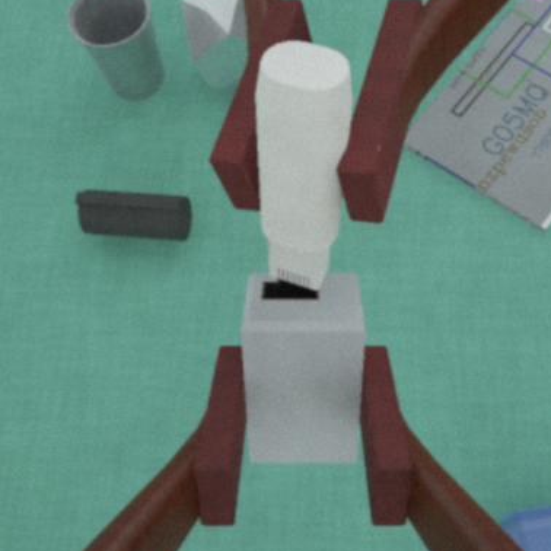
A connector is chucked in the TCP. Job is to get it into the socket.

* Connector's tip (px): x=298, y=272
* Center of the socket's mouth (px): x=290, y=290
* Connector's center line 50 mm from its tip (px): x=304, y=80
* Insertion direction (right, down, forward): [0.00, 0.82, 0.58]
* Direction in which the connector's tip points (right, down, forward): [-0.02, 0.53, 0.85]
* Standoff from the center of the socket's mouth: 4.5 mm
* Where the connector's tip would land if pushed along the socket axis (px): x=298, y=289
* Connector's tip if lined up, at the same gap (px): x=290, y=273
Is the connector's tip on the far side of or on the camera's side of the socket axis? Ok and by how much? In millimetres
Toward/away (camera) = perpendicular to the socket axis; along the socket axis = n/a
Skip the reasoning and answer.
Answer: Far side, 0.3 mm
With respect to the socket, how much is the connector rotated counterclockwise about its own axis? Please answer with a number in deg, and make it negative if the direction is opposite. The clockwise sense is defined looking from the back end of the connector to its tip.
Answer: -20
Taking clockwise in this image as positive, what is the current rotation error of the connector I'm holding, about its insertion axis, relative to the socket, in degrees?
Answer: +20°
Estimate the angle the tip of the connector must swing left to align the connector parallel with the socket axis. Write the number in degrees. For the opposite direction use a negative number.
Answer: -1
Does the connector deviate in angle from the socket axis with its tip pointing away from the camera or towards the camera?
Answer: Away
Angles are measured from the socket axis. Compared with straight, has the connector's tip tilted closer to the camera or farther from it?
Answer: Farther from the camera.
